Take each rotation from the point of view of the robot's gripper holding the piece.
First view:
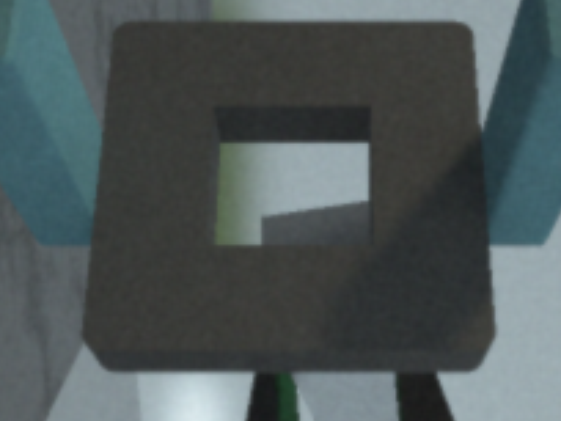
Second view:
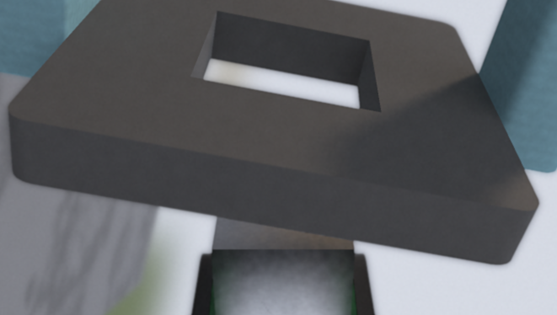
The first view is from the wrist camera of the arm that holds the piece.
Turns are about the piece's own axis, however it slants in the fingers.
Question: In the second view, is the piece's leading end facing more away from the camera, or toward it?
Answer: away
